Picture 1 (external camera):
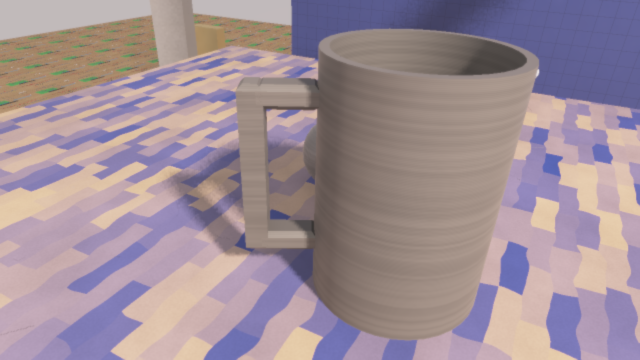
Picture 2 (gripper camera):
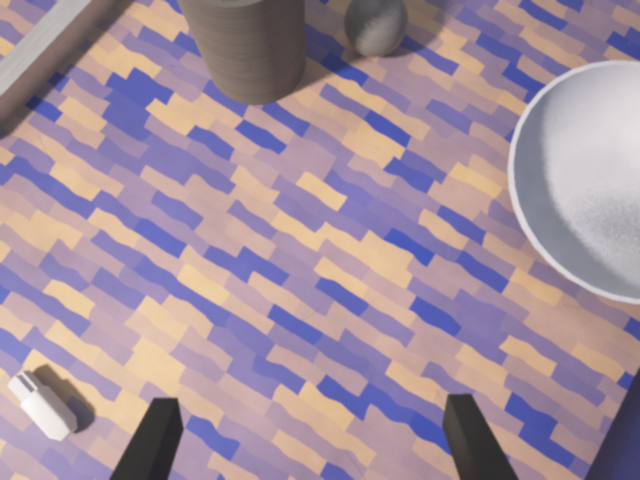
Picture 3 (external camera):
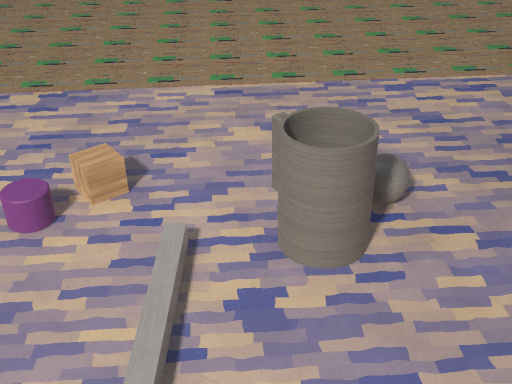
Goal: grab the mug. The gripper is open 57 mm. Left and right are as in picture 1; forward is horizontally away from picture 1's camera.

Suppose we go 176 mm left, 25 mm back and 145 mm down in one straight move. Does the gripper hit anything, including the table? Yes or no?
Yes
